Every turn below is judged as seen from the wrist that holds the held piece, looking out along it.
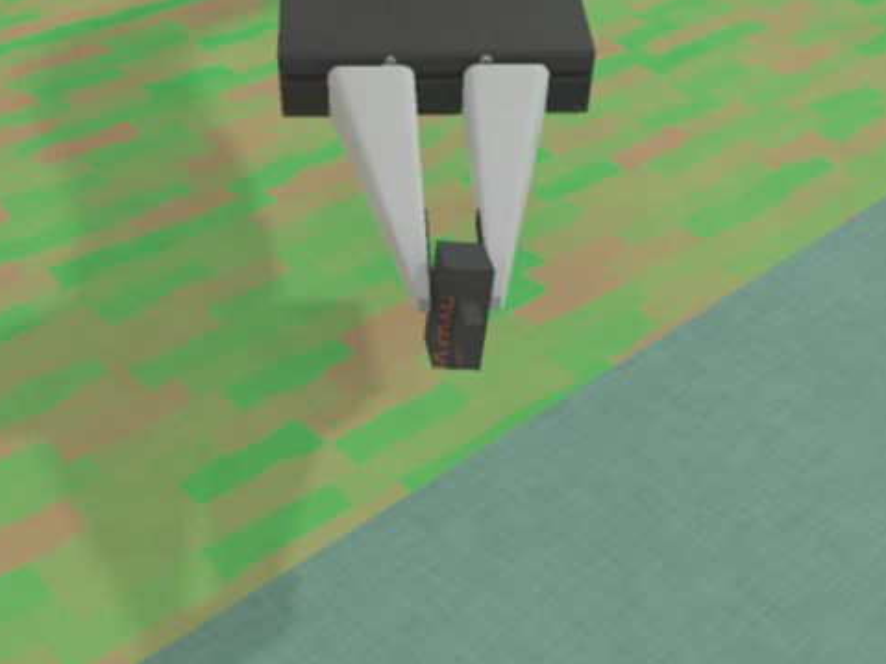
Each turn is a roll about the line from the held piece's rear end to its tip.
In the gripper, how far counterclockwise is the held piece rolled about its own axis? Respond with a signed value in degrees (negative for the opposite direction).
7
